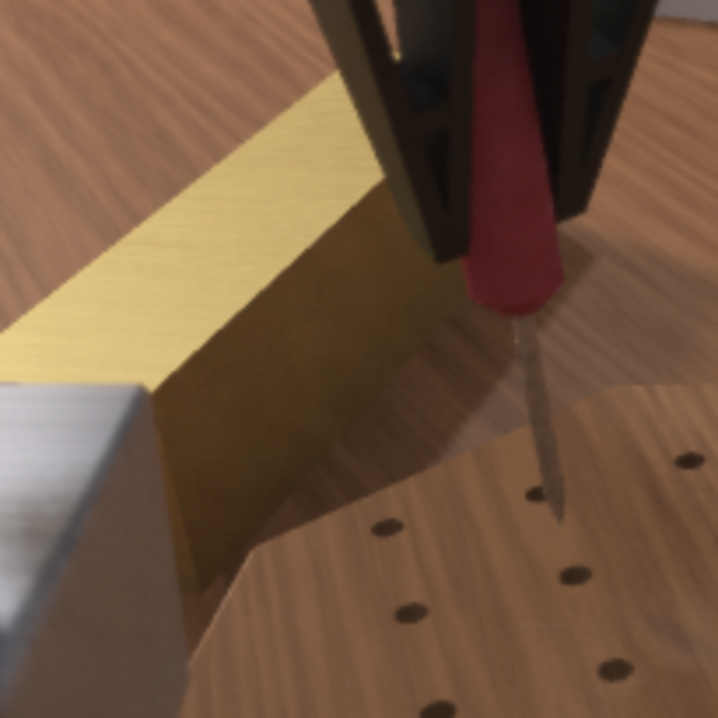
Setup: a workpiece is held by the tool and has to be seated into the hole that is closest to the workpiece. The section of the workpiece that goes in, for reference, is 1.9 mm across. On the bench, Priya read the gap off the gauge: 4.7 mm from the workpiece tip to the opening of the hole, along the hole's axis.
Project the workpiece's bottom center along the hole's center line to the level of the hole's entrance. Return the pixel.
(567, 569)
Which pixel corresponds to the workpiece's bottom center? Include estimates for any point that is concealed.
(560, 524)
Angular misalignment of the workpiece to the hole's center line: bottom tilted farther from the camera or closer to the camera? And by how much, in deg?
closer, 3 degrees
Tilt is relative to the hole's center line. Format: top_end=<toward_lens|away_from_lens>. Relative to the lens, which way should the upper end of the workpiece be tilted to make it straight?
top_end=toward_lens
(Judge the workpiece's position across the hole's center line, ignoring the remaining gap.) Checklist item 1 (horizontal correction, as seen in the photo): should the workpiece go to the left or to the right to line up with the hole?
Right
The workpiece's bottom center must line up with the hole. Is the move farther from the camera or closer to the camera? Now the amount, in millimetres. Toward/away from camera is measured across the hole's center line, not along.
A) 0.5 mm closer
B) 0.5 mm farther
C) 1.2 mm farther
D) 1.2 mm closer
D
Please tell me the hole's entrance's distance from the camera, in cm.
16.7 cm
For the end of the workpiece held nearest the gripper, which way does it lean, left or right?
left
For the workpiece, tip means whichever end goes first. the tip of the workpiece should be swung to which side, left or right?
left
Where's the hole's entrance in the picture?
(575, 575)
